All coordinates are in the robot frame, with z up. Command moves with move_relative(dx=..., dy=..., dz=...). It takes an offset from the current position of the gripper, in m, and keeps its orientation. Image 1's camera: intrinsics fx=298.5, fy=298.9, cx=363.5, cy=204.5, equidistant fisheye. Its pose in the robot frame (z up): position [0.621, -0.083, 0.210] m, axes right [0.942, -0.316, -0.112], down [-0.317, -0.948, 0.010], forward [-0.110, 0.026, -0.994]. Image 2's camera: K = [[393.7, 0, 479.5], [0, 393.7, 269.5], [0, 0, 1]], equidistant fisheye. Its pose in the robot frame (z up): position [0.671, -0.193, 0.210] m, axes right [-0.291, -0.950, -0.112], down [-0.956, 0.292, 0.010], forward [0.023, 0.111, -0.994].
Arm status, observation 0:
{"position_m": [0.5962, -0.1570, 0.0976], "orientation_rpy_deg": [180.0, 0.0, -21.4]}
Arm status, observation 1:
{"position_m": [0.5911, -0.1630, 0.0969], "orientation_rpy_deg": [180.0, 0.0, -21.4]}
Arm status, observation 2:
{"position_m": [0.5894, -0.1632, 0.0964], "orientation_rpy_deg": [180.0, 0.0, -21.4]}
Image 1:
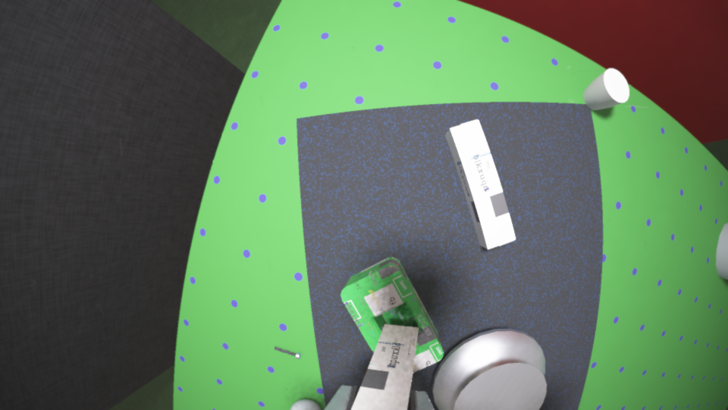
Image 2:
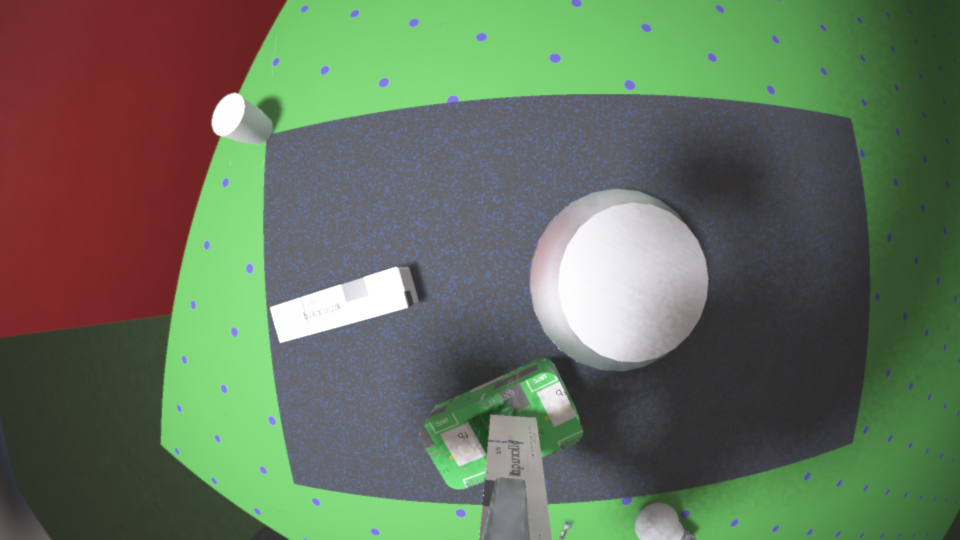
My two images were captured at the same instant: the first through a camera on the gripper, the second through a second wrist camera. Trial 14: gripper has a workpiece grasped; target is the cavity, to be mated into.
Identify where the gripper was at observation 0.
[0.5962, -0.1570, 0.0976]
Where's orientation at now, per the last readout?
[180.0, 0.0, -21.4]
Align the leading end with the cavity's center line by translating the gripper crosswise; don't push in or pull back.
move_relative(dx=0.0002, dy=0.0070, dz=0.0000)
